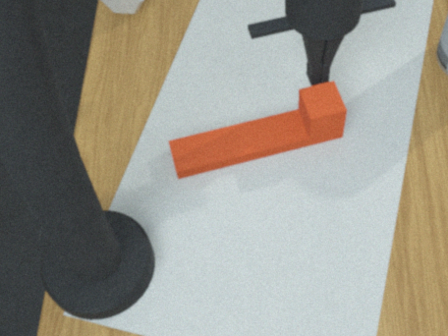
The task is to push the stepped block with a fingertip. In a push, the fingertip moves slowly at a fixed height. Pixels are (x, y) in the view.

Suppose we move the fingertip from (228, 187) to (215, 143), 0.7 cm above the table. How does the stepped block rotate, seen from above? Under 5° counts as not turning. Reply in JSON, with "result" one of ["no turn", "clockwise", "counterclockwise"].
{"result": "clockwise"}
